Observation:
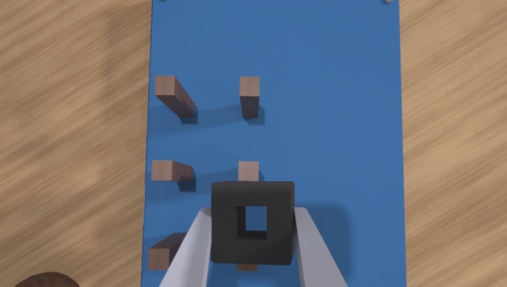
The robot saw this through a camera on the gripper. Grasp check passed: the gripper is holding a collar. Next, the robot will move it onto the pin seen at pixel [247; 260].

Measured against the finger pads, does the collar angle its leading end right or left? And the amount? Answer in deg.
Right, 9 deg
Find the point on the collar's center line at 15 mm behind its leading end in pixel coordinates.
[252, 221]
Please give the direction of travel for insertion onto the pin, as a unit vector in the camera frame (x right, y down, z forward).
[0.00, 0.10, 0.99]
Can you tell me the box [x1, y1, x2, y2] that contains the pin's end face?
[236, 249, 257, 271]
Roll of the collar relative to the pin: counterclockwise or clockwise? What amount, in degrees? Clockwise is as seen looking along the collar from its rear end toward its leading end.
Counterclockwise, 1 deg
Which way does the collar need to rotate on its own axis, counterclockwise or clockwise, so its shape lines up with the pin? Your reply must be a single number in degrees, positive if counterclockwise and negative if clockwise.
-1
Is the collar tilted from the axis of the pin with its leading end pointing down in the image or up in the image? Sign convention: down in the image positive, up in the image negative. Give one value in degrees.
-2
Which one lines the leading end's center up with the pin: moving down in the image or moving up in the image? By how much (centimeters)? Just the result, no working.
Down, 1.47 cm
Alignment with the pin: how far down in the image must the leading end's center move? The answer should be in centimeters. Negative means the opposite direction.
1.47
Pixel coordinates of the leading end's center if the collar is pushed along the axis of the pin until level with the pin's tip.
[259, 215]
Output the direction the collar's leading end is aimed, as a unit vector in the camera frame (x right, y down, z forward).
[0.16, 0.07, 0.98]
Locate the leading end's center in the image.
[259, 216]
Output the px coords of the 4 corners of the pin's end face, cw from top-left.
[237, 249], [257, 249], [257, 271], [236, 270]
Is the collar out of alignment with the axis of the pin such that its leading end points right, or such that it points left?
Right
